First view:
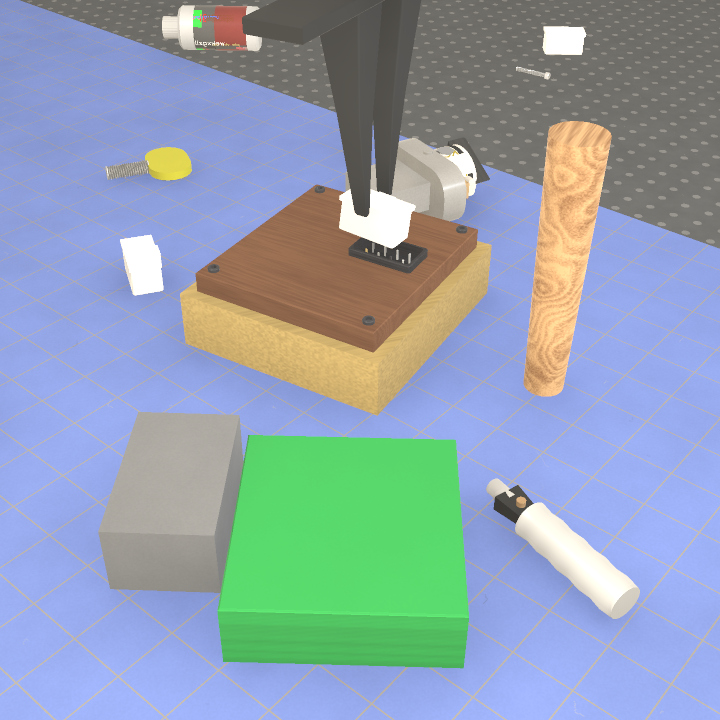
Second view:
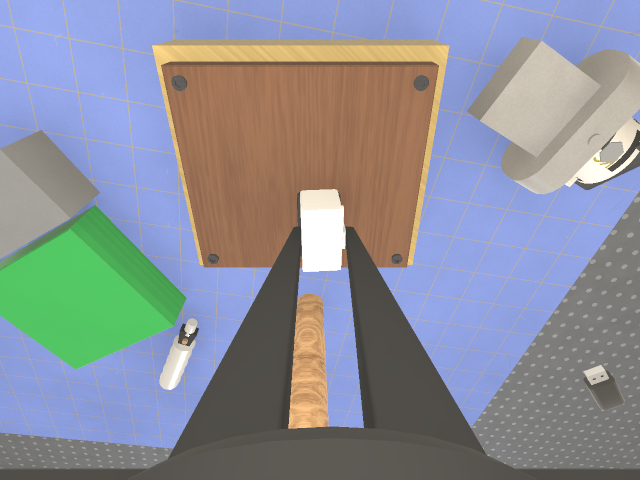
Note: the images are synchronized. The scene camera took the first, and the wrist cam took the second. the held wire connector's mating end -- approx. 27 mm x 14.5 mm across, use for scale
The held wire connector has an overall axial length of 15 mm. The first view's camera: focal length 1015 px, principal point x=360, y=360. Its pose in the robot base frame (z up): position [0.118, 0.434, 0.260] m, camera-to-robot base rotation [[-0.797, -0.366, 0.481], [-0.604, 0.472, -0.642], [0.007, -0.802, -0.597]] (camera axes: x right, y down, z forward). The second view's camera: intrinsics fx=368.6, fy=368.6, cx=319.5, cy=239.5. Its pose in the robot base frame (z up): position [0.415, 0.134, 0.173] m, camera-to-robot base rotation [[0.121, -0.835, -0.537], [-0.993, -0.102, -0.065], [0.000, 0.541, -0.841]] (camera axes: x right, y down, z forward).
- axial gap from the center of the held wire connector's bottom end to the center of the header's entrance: 5 mm
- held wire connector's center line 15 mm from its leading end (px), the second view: x=322, y=241
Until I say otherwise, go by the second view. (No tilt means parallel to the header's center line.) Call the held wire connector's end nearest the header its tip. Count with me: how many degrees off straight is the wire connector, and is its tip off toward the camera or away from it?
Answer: 4.7 degrees, toward the camera.
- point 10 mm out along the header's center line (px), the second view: x=318, y=240
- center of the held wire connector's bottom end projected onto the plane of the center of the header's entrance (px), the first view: x=372, y=243
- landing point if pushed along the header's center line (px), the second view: x=318, y=212
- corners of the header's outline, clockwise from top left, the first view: x=351, y=247, x=369, y=232, x=424, y=249, x=408, y=264
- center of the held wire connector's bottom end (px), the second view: x=318, y=218
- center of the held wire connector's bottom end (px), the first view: x=373, y=232
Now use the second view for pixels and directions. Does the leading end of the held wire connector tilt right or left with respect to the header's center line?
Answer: left
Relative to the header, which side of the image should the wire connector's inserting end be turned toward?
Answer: Right
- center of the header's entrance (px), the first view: x=388, y=248
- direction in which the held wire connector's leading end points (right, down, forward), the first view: [-0.12, 0.81, 0.57]
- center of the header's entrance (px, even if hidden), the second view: x=318, y=228
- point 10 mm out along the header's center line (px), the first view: x=388, y=227
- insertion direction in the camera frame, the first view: [-0.01, 0.80, 0.60]
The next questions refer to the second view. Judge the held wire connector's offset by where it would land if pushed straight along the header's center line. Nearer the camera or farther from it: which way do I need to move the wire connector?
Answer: Farther from it.
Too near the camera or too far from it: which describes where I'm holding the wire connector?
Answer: Too near the camera.
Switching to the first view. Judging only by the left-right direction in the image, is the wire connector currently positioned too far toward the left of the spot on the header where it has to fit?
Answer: Yes
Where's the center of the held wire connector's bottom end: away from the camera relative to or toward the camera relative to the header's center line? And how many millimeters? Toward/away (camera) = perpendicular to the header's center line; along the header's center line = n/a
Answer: away, 4 mm
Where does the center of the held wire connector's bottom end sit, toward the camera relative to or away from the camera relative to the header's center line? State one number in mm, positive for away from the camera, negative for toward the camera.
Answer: 4
